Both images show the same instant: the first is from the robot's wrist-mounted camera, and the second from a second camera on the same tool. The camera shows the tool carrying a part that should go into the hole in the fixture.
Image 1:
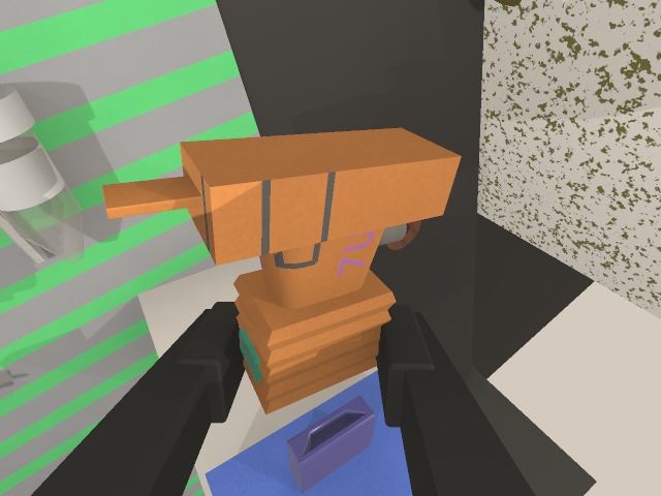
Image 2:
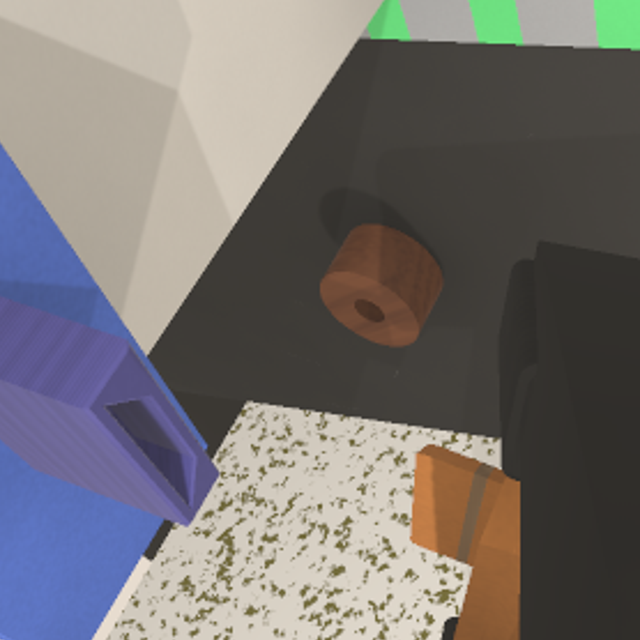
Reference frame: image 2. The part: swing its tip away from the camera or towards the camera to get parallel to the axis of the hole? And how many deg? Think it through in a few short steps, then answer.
If it were straight, the part would be seen about 75° from end-on
It's seen about 82° from end-on
Its back end leans 82 - 75 = 7° away from the camera, so its tip points towards the camera
So: away, 7°

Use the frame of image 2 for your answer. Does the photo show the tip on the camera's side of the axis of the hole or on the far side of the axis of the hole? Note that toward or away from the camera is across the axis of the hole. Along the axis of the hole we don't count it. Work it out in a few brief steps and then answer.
Image 2: tip at (418, 488), hole at (164, 446)
Image 1: tip at (305, 378), hole at (332, 427)
Let g be the gap along the axis, d the offset away from image 2's camera, and s the offset downward in image 2
s ≈ -4.1 mm
In image 2 it looks 19.4 mm out along the axis: 0.86 g + 0.51 d + 0.01 s = 19.4
In image 1 it looks -6.4 mm across the axis (right is positive): 0.55 d + 0.83 s = -6.4
Solving: g = 25.8 mm, d = -5.4 mm
So: camera's side

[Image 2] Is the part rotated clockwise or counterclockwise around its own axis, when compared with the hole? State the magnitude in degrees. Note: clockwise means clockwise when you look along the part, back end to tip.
clockwise, 3°
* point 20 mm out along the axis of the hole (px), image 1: (334, 385)
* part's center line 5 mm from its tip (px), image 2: (474, 509)
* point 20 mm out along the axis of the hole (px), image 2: (357, 516)
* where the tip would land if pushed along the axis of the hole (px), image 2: (148, 392)
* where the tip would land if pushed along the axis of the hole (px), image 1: (307, 433)

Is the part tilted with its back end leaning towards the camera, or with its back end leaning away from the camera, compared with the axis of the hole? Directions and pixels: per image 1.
away

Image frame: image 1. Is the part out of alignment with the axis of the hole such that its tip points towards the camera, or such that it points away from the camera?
towards

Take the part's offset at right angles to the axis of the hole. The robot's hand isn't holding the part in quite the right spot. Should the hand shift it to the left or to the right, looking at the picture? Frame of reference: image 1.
It should shift it to the right.

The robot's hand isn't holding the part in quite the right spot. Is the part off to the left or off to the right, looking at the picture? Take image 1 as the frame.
It's off to the left.
